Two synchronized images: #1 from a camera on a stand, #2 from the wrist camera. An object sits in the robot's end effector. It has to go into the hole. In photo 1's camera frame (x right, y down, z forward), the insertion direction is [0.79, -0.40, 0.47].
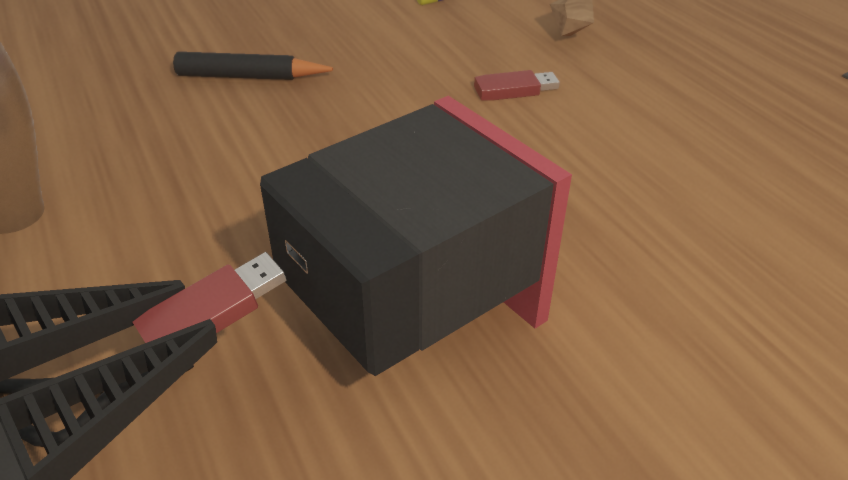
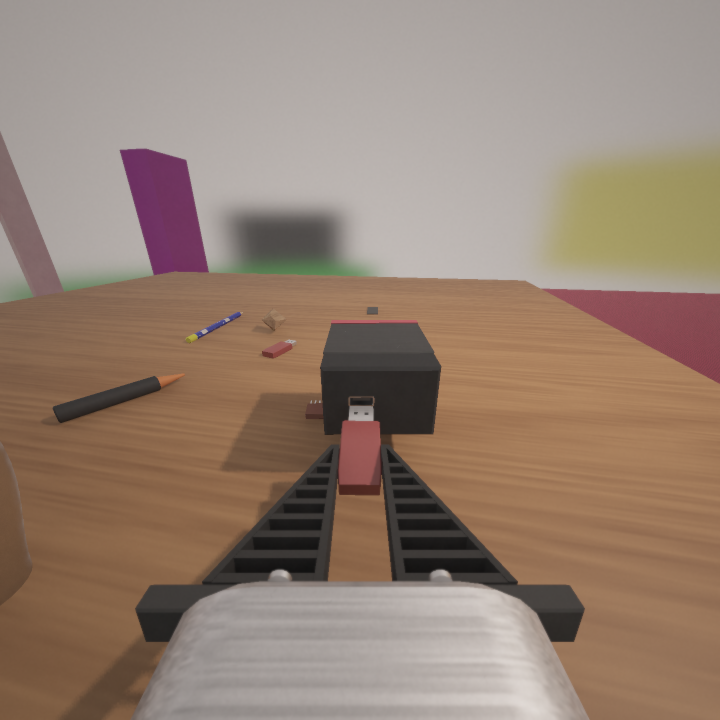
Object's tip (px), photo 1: [276, 265]
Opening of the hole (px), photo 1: [296, 256]
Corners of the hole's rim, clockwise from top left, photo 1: [286, 241], [305, 261], [306, 272], [287, 252]
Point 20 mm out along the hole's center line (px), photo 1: [241, 282]
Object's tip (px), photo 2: [361, 409]
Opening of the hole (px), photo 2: [361, 401]
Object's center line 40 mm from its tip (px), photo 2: [359, 476]
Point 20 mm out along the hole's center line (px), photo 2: [361, 424]
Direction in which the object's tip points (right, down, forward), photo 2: [0.02, -0.53, 0.85]
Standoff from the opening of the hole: 0.74 cm
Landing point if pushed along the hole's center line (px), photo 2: [361, 401]
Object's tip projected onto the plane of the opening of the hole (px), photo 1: [296, 256]
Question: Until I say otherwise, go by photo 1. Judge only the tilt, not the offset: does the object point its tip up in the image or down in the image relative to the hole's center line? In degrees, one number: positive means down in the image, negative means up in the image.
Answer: -5
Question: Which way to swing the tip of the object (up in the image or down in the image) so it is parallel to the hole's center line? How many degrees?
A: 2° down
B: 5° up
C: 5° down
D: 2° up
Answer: C
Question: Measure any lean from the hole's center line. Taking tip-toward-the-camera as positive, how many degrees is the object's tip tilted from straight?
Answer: 7 degrees
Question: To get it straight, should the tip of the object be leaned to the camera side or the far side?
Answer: Lean it 7° to the far side.
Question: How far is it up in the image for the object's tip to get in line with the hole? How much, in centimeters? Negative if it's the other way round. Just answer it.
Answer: -0.01
